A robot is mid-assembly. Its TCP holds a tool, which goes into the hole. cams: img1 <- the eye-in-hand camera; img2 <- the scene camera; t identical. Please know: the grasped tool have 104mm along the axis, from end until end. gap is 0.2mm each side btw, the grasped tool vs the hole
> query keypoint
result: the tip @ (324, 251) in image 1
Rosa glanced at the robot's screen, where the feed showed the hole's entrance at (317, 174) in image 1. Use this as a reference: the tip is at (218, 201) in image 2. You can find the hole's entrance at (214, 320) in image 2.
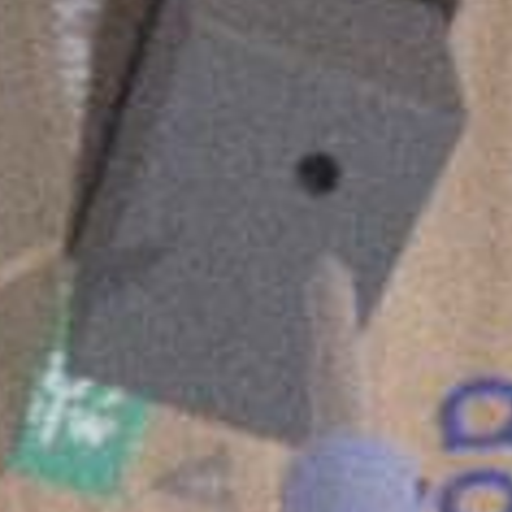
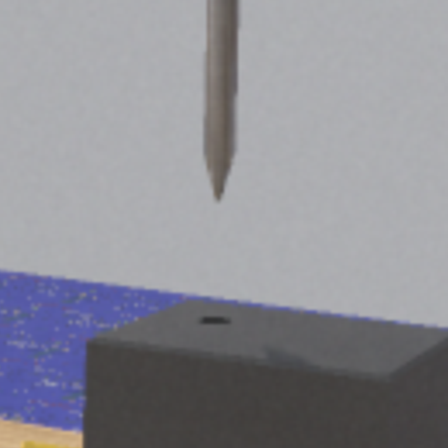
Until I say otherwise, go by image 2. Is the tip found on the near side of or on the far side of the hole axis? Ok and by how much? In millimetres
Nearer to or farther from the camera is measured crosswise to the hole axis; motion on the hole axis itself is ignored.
far side, 0.1 mm
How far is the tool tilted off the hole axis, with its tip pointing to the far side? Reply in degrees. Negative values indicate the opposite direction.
0
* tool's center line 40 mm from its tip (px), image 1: (345, 478)
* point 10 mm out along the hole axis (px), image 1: (320, 217)
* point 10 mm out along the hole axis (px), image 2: (217, 252)
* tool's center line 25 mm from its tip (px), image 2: (222, 31)
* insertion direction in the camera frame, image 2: [-0.03, 1.00, -0.05]
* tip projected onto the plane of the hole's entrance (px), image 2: (214, 320)
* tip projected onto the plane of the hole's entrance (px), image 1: (317, 173)
